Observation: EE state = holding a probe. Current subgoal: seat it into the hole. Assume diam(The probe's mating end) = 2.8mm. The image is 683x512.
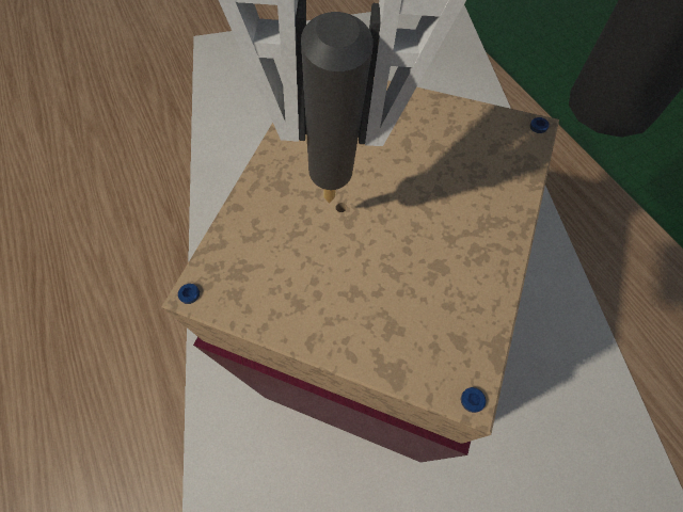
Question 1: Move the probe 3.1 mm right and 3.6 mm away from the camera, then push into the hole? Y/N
No. Swing the probe's tail end 4.3 deg left and 12.0 deg away from the camera, pivoting on its tip. Then make that move, and slide it straight in.
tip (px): (329, 202)
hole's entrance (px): (341, 207)
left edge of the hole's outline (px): (335, 208)
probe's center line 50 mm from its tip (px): (335, 70)
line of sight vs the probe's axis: 22.6 deg
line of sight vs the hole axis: 33.5 deg
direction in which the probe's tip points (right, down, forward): [-0.05, 0.26, 0.96]
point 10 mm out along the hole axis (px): (339, 186)
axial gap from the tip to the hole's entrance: 8.5 mm
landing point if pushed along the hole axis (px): (331, 219)
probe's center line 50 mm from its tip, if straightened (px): (305, 19)
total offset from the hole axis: 4.8 mm
